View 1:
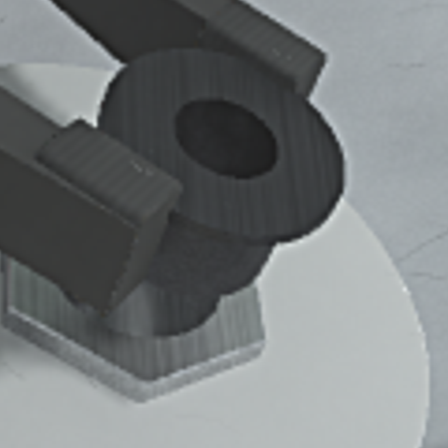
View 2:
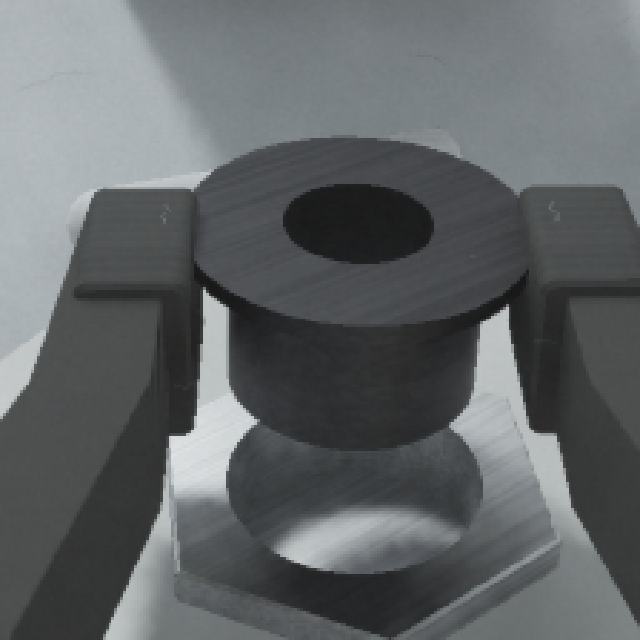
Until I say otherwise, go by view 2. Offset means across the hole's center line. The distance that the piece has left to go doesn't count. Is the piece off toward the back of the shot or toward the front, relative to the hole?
Toward the back

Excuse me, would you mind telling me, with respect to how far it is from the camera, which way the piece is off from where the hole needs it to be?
Too far from the camera

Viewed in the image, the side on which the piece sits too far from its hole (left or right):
Left

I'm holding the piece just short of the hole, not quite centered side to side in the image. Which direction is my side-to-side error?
Leftward.
